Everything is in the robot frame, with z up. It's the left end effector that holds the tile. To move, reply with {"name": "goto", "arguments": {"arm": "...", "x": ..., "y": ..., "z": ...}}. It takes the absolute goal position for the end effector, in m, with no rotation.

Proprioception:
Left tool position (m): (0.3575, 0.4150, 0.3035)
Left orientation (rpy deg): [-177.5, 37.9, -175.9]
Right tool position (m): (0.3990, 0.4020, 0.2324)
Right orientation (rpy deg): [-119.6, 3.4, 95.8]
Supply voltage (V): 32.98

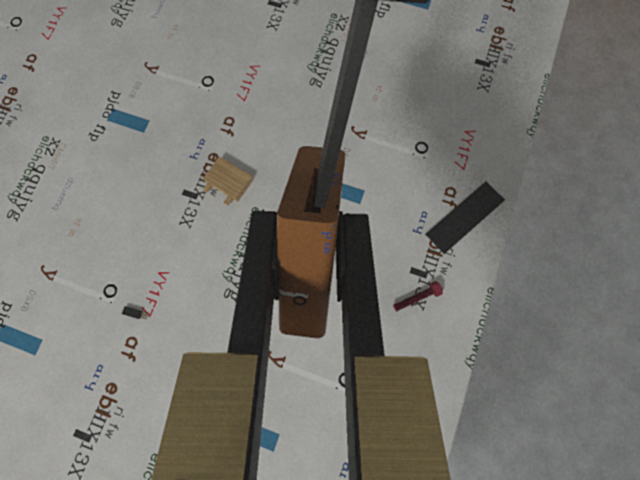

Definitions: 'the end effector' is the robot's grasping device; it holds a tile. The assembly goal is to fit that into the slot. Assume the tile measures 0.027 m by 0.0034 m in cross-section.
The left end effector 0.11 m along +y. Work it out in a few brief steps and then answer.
Now at (0.3575, 0.4150, 0.3035)
Move by (0.0000, 0.1100, 0.0000)
x: 0.3575 + 0.0000 = 0.3575
y: 0.4150 + 0.1100 = 0.5250
z: 0.3035 + 0.0000 = 0.3035
So: {"name": "goto", "arguments": {"arm": "left", "x": 0.3575, "y": 0.5250, "z": 0.3035}}
